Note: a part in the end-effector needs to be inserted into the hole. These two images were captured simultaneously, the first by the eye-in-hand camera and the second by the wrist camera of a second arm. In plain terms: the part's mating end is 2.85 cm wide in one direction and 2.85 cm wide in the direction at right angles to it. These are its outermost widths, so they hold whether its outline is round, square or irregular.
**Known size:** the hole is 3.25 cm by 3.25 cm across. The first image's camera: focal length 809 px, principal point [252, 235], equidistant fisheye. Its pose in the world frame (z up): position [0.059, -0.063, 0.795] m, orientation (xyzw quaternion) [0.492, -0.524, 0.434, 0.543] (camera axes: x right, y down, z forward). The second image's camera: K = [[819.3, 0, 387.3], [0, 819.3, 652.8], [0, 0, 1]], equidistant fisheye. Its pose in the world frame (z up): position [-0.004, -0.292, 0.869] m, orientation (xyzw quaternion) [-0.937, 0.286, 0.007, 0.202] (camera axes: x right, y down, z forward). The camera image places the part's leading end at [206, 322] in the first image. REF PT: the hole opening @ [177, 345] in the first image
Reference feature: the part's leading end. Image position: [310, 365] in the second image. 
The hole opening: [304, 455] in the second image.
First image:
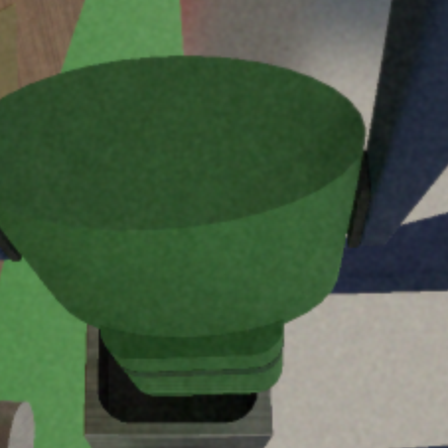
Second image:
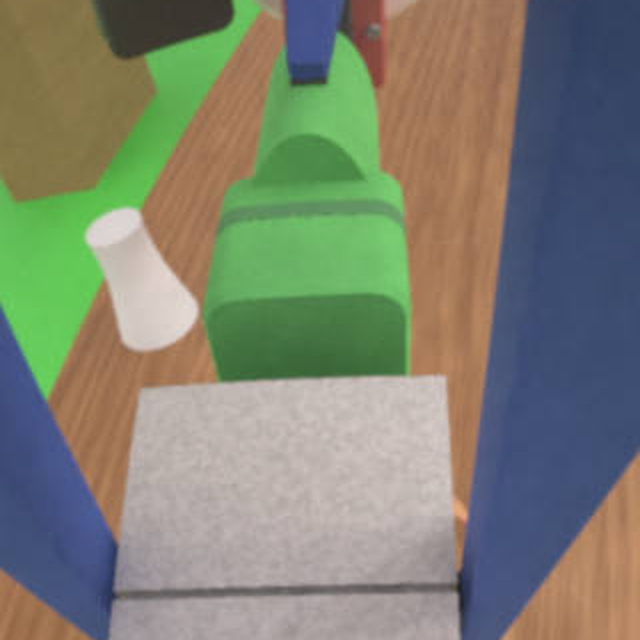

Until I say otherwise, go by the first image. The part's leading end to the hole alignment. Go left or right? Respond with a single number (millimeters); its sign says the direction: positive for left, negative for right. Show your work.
Leading end at [206, 322], hole at [177, 345]
Gap along the axis ≈ 11.9 mm
Pushed straight in, it lands at [204, 340]
Its miss has a component of 25.9 px right
Scale that way ≈ 4.88 px/mm
Offset = 25.9 / 4.88 = 5.3 mm
Answer: 5.3
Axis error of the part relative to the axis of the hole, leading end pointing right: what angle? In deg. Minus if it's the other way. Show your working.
Leading end at [206, 322]
50 mm back along its center line: [175, 215]
If it were straight, that would be at [220, 210]
The difference has a component of 44.0 px left
At about 7.47 px/mm, that's 44.0 / 7.47 = 5.9 mm
Its back end leans asin(5.9 / 50) = 7° that way, so its leading end points right
Answer: 7
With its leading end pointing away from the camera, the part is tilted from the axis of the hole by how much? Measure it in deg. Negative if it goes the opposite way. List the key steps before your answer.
Leading end at [206, 322]
50 mm back along its center line: [175, 215]
If it were straight, that would be at [220, 210]
The difference has a component of 7.9 px toward the camera
At about 6.79 px/mm, that's 7.9 / 6.79 = 1.2 mm
Its back end leans asin(1.2 / 50) = 1° that way, so its leading end points away from the camera
Answer: 1
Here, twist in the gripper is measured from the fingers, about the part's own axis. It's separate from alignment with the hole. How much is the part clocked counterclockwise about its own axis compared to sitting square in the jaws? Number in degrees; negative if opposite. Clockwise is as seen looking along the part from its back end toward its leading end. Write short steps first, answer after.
Across its leading end, its midline runs from [136, 325] to [276, 319]
Square in the fingers, that would run from [136, 325] to [276, 319]
So it's rolled about 0°
Answer: 0
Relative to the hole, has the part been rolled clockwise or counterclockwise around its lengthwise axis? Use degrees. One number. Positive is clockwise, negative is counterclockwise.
0
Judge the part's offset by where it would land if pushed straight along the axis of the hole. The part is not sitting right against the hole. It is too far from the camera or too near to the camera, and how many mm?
Too far from the camera, by 1.5 mm.
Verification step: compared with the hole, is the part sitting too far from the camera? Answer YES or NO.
YES
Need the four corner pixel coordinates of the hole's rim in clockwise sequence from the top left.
[100, 270], [253, 270], [259, 422], [96, 423]
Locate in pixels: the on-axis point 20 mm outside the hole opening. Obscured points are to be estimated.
[178, 314]
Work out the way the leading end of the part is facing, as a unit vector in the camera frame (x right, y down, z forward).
[0.03, 0.39, 0.92]
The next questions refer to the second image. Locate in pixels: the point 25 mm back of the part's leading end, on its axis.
[315, 258]
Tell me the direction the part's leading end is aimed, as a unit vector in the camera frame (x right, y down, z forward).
[0.03, 0.91, -0.41]
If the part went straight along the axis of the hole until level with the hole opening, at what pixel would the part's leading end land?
[308, 435]
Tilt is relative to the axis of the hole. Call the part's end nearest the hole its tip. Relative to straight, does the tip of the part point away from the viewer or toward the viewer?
toward
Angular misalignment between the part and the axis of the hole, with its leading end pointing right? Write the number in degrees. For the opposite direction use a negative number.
0
